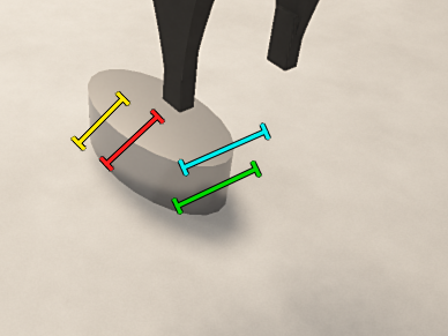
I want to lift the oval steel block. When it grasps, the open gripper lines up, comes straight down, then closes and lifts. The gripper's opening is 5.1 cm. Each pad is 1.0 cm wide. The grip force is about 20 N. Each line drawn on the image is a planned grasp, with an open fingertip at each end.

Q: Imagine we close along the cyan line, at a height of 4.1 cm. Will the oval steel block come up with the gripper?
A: No
